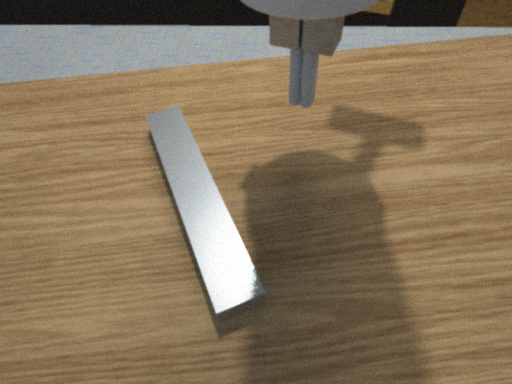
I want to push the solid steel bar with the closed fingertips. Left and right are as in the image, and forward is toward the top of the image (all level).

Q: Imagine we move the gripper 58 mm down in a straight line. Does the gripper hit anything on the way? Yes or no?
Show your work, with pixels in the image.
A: Path of the gripper's tip: (301, 100) to (297, 158)
Height above the table: 41 mm to -18 mm
After 42 mm, a finger hits the table at (298, 147).
Answer: Yes
